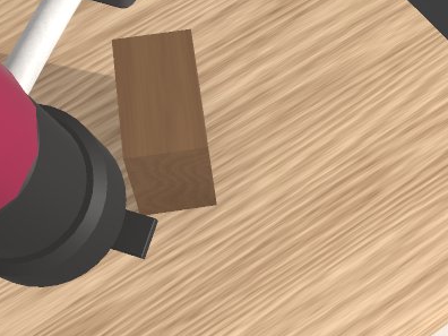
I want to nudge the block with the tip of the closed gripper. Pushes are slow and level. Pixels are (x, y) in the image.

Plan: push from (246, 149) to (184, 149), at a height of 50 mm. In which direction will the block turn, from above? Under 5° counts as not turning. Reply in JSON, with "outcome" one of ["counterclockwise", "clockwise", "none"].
{"outcome": "clockwise"}
